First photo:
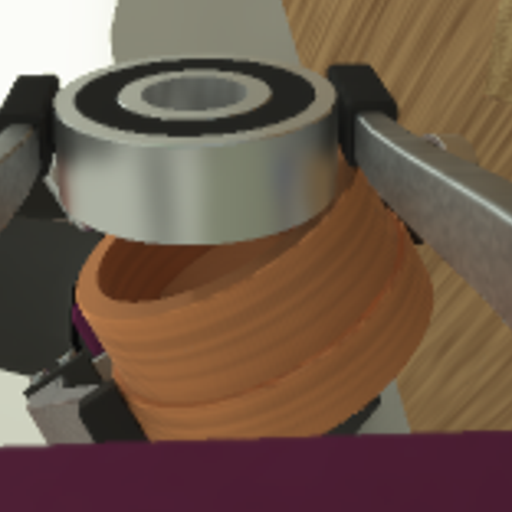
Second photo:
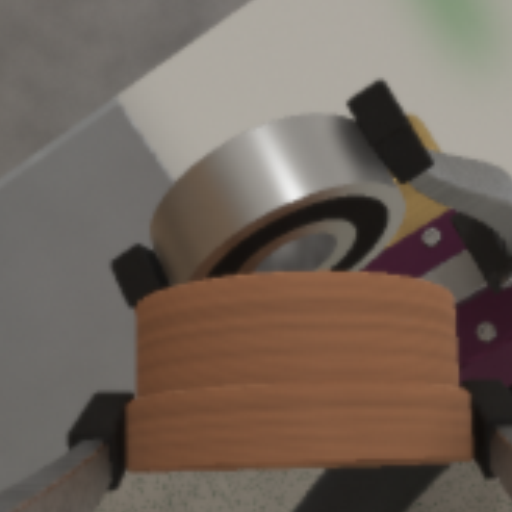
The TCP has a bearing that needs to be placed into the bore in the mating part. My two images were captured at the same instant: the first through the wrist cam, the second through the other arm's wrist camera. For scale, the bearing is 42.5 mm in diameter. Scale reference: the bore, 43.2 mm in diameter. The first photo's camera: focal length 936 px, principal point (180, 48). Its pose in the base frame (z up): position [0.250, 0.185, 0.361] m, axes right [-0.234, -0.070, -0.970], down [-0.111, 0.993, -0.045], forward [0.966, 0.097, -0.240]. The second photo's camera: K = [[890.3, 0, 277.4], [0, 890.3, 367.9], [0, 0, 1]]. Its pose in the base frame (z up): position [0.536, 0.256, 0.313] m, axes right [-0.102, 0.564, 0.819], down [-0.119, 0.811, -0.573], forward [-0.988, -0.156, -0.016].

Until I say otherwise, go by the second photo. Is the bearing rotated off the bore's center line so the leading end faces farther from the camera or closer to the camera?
closer
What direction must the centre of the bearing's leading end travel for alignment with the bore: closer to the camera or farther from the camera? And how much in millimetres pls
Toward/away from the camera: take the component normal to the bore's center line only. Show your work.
Leading end at (295, 261), bore at (294, 306)
Gap along the axis ≈ 9.4 mm
Pushed straight in, it lands at (297, 314)
Its miss has a component of 8.0 px farther from the camera
Scale that way ≈ 1.11 px/mm
Offset = 8.0 / 1.11 = 7.2 mm
Answer: 7.2 mm closer
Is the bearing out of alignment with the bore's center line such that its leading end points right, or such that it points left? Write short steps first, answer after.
Leading end at (295, 261)
10 mm back along its center line: (271, 214)
If it were straight, that would be at (293, 205)
The difference has a component of 22.7 px left
At about 5.72 px/mm, that's 22.7 / 5.72 = 4.0 mm
Its tail end leans asin(4.0 / 10) = 24° that way, so its leading end points right
Answer: right
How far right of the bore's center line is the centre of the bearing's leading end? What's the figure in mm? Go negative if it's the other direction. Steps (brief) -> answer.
Leading end at (295, 261), bore at (294, 306)
Gap along the axis ≈ 9.4 mm
Pushed straight in, it lands at (297, 314)
Its miss has a component of 2.6 px right
Scale that way ≈ 5.98 px/mm
Offset = 2.6 / 5.98 = 0.4 mm
Answer: 0.4
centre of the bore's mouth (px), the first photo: (212, 216)
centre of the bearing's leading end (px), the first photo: (197, 179)
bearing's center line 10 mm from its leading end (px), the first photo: (195, 119)
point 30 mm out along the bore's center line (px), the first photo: (124, 60)
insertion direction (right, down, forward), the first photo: [0.47, 0.86, 0.21]
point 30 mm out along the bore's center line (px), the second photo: (288, 130)
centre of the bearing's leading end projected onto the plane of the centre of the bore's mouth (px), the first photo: (225, 229)
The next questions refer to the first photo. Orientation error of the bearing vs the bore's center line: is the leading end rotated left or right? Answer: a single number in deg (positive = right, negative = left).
-25
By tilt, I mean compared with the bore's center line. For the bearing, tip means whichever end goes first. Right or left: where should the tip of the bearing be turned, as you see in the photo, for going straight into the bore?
right
